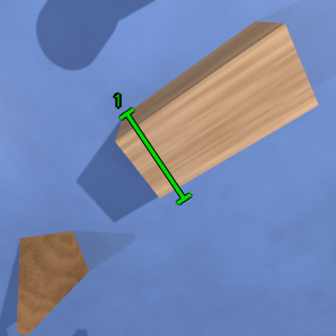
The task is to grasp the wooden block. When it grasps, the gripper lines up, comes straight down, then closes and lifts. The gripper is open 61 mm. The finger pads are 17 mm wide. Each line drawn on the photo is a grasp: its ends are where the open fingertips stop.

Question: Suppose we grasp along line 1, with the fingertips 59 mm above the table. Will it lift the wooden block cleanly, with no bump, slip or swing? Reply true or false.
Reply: false
